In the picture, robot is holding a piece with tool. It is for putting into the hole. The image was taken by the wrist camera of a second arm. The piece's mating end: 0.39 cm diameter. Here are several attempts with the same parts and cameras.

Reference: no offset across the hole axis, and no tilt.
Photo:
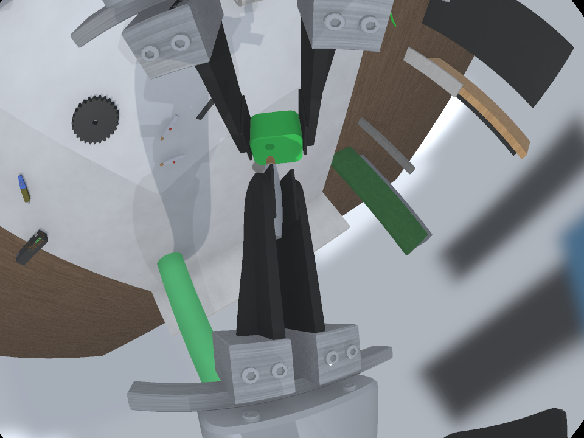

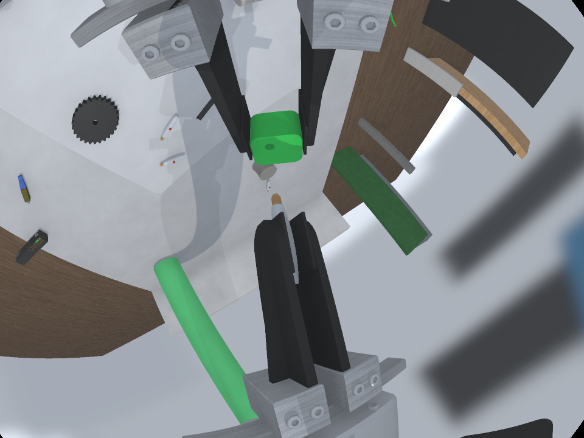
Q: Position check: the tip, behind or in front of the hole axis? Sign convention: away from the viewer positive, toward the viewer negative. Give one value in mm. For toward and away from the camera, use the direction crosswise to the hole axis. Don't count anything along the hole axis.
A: 1.9
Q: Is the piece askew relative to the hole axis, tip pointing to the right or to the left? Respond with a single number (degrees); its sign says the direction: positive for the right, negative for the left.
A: -6
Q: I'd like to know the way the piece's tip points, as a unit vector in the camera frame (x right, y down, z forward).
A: [-0.18, -0.94, 0.30]
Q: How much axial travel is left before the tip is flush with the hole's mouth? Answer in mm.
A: 23.2 mm

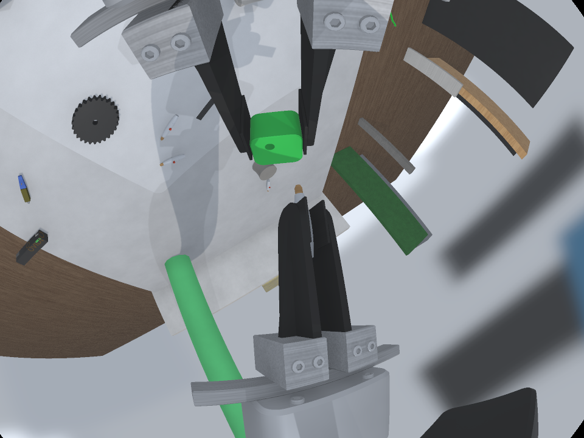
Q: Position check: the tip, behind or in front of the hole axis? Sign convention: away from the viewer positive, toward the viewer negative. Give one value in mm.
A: 18.9
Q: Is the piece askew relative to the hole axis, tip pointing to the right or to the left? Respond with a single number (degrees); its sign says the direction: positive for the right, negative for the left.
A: -2
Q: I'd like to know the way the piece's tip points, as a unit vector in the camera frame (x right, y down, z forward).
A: [-0.12, -0.96, 0.25]
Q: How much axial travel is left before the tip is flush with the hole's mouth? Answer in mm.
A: 10.4 mm

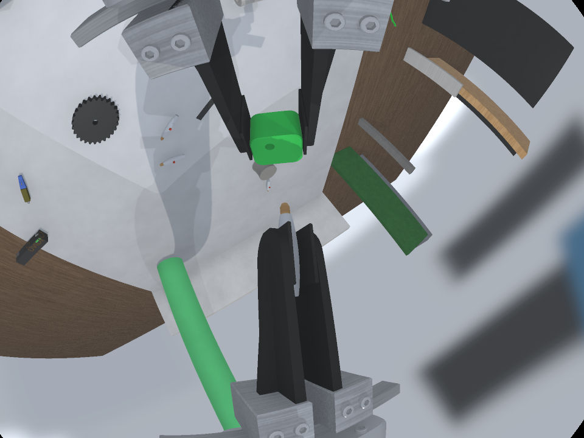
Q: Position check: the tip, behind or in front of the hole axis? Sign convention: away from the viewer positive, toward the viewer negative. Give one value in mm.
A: 2.2
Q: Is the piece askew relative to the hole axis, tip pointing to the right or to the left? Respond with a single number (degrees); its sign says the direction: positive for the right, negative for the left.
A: 0
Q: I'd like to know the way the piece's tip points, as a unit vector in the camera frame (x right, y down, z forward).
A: [-0.08, -0.93, 0.36]
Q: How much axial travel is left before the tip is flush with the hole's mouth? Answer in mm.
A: 27.3 mm

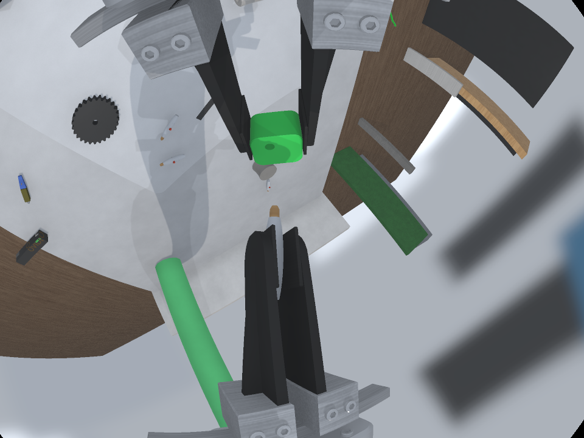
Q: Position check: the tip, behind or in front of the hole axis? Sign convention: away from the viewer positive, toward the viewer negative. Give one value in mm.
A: 2.1
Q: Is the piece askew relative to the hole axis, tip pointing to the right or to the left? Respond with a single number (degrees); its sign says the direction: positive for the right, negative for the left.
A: 5
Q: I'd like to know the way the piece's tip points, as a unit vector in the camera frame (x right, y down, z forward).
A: [0.01, -0.96, 0.28]
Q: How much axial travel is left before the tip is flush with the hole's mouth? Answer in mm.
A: 28.1 mm

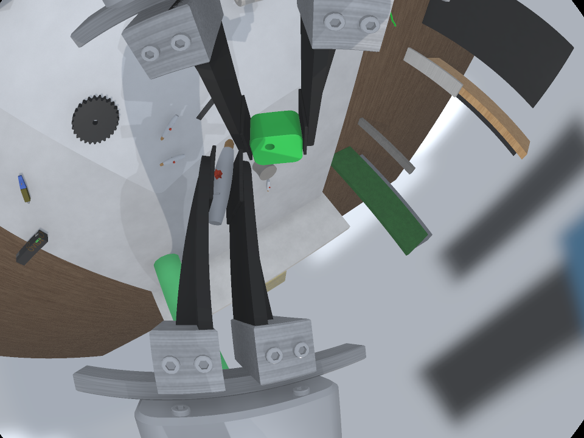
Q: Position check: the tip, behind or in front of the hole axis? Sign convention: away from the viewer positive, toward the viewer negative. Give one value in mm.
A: -6.1
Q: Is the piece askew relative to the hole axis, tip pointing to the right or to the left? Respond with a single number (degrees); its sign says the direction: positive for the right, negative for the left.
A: 6
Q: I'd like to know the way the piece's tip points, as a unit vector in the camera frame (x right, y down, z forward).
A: [0.04, -0.94, 0.33]
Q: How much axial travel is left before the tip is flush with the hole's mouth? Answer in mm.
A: 1.7 mm

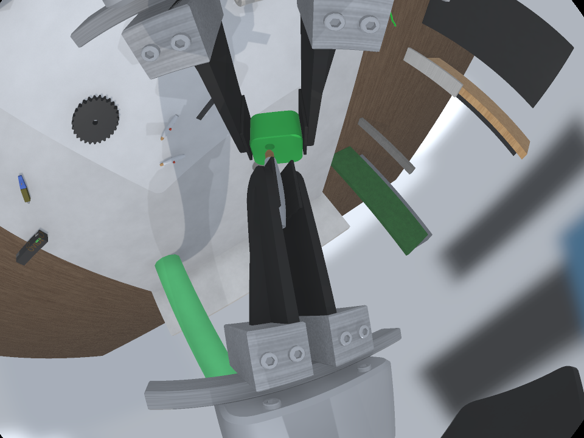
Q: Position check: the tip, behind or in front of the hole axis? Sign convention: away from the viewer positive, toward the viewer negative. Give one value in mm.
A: 1.0
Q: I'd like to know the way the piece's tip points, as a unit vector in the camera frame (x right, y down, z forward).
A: [-0.15, -0.93, 0.35]
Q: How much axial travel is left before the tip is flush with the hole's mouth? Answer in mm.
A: 1.7 mm

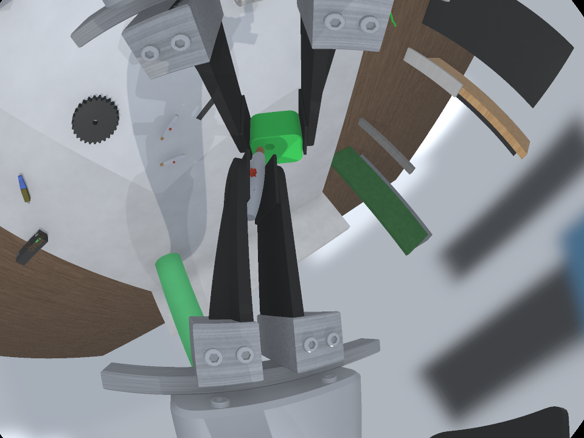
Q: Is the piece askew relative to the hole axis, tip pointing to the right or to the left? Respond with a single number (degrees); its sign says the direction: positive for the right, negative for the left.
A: 8
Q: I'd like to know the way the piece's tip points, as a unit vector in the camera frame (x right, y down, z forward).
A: [0.05, -0.86, 0.50]
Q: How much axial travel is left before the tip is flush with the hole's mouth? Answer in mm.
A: 0.4 mm
